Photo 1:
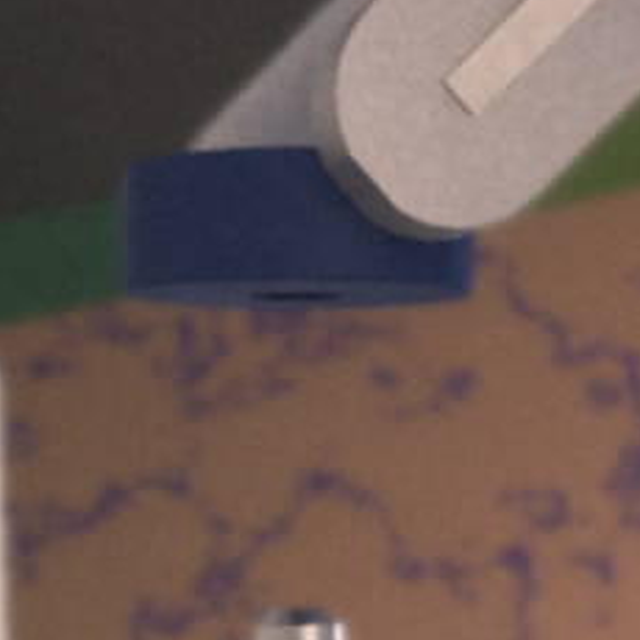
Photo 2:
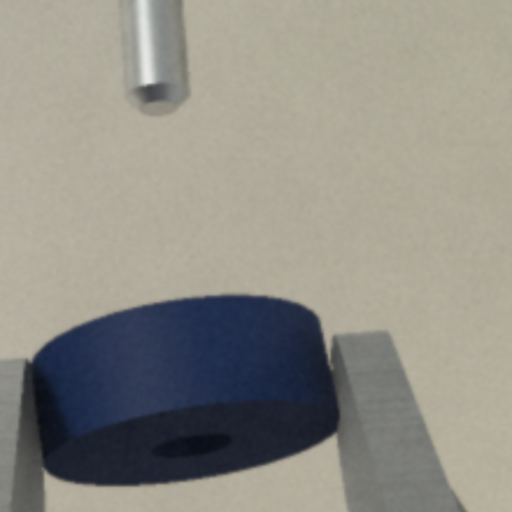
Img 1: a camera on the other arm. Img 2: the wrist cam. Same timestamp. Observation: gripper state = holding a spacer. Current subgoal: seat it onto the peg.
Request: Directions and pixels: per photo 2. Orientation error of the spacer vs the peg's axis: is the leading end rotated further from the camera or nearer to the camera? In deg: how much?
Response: Further, 2 degrees
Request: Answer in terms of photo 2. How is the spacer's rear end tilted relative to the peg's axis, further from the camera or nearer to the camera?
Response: Nearer
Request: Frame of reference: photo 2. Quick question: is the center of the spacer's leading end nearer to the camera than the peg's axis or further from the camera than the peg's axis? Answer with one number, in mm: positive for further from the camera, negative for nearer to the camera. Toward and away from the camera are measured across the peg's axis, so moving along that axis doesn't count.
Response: -1.2
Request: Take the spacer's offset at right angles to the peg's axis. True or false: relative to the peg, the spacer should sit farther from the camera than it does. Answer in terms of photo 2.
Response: True
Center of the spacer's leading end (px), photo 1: [296, 296]
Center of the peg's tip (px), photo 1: [296, 608]
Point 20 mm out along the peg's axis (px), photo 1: [282, 330]
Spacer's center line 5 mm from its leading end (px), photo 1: [297, 226]
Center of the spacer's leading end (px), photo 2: [174, 345]
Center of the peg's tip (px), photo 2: [158, 108]
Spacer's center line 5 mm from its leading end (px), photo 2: [184, 402]
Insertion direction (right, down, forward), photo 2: [-0.02, -0.90, 0.43]
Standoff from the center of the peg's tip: 22.5 mm
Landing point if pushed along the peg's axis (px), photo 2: [157, 103]
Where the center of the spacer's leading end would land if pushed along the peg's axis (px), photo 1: [312, 608]
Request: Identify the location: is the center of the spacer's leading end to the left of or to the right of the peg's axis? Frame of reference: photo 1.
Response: Right
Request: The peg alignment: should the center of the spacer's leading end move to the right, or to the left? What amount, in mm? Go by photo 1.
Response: Left, 1.1 mm
